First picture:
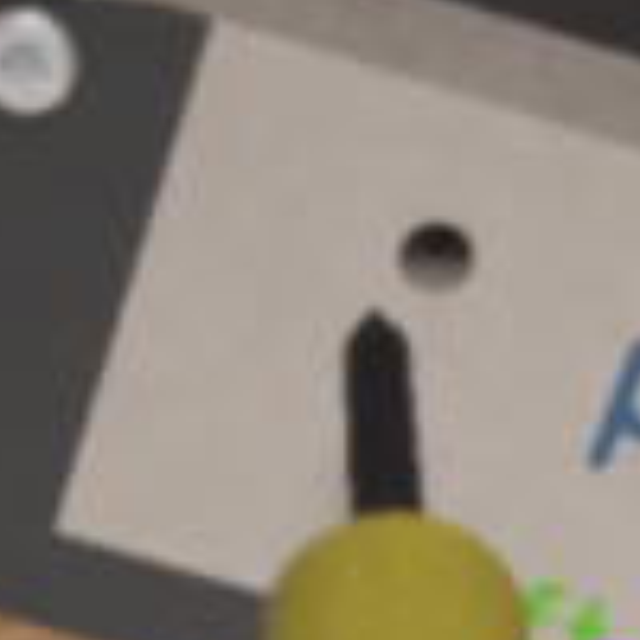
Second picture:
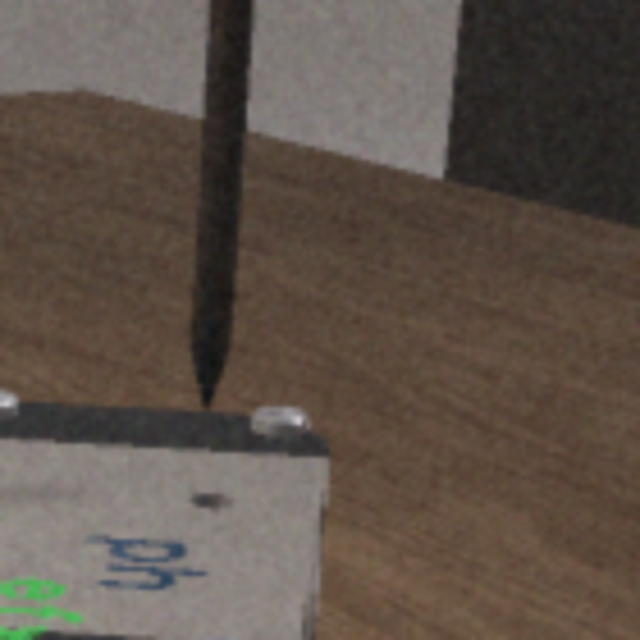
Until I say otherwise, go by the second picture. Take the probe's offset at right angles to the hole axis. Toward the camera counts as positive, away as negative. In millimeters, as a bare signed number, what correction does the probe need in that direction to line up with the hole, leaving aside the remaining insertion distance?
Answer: 3.4
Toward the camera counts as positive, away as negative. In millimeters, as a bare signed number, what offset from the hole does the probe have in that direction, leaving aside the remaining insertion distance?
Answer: -3.4
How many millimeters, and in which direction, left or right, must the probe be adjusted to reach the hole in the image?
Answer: 1.0 mm, right
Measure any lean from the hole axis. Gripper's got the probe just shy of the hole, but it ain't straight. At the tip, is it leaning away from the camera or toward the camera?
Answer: Away
